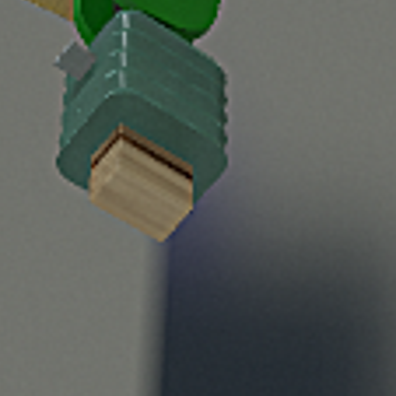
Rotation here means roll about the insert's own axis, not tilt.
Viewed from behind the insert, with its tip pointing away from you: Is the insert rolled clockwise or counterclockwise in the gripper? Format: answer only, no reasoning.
Counterclockwise
